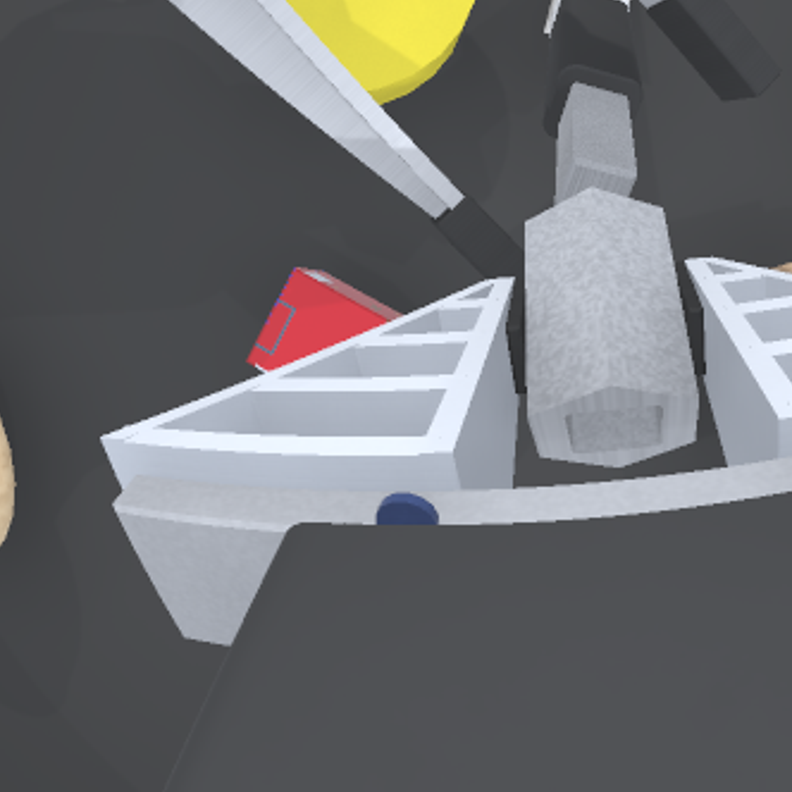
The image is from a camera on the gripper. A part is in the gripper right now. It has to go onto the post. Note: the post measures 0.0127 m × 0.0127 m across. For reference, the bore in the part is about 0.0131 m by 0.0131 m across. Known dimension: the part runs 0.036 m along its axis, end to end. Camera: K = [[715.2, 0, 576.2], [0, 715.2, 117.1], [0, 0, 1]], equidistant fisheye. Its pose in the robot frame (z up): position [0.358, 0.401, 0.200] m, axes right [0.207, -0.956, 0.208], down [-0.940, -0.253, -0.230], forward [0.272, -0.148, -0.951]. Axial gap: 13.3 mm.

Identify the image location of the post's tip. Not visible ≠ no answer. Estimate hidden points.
[595, 194]
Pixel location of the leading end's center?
[596, 240]
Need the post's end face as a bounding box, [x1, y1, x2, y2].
[559, 164, 632, 222]
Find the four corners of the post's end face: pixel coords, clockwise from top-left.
[576, 164], [632, 178], [613, 222], [559, 209]
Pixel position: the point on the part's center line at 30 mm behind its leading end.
[611, 392]
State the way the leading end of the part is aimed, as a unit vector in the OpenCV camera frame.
[-0.06, -0.62, 0.78]
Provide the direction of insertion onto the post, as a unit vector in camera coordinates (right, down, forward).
[0.00, -0.51, 0.86]
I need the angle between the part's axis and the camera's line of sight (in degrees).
48.3°
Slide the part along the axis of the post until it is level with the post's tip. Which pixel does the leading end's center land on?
[594, 194]
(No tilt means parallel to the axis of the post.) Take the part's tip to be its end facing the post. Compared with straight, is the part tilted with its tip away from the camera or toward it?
It's tilted with its tip toward the camera.
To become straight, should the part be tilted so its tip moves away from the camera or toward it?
It should be tilted so its tip moves away from the camera.
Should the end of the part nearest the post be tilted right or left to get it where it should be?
right
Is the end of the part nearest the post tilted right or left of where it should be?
left
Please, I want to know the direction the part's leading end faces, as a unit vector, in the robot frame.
[0.78, 0.09, -0.61]
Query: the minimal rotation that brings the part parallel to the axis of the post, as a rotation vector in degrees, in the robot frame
[-4, 6, -4]
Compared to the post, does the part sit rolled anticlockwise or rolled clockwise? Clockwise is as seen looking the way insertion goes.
Anticlockwise
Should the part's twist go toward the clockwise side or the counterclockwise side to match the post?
clockwise
